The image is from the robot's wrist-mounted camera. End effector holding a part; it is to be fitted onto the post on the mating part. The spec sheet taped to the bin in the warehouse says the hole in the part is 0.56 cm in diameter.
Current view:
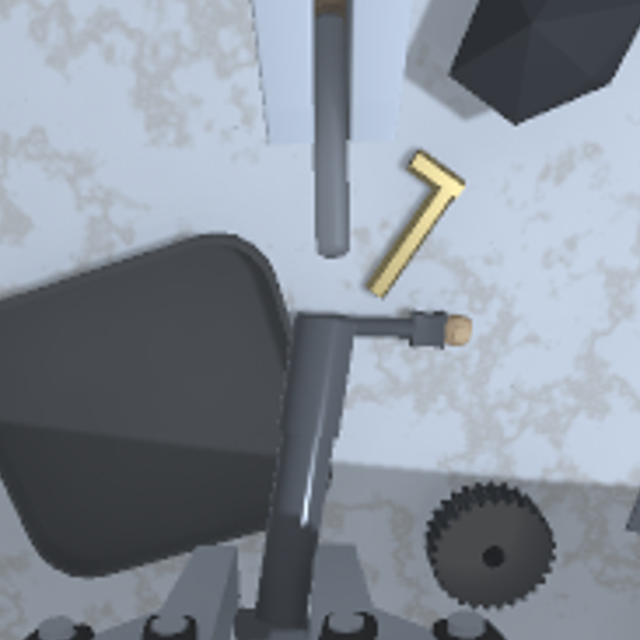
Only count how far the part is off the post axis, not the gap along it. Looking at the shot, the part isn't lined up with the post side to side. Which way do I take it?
Right
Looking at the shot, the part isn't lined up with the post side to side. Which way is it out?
Left
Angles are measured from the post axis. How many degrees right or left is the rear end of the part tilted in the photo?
10.2° left.
